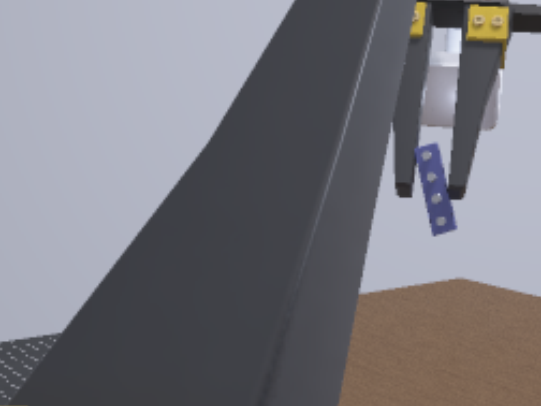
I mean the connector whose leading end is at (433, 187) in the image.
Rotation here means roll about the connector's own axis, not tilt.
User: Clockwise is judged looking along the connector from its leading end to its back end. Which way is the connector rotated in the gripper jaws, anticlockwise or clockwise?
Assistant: Anticlockwise
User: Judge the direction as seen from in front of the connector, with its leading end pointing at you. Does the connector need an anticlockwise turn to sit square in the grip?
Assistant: No
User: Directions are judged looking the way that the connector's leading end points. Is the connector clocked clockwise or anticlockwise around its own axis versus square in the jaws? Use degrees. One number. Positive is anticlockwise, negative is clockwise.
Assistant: -17.7
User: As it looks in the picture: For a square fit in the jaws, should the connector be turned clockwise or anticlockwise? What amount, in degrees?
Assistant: Clockwise, 17.7°
